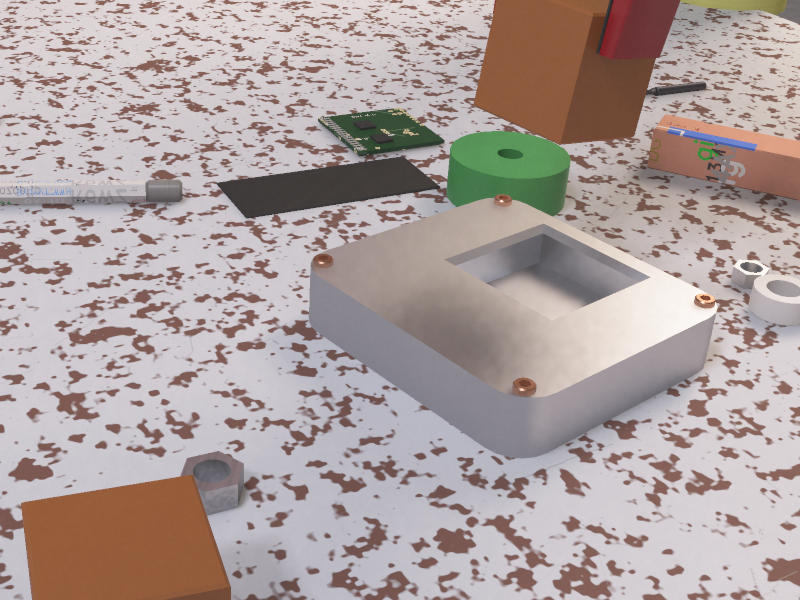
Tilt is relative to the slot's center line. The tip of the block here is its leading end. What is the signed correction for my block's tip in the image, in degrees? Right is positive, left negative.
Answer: 6°
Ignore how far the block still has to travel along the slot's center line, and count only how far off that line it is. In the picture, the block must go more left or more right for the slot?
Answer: More right
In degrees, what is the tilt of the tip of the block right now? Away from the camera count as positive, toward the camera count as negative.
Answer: -7°
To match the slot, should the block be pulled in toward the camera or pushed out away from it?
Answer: Pulled in
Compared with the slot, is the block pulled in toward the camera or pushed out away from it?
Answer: Pushed out
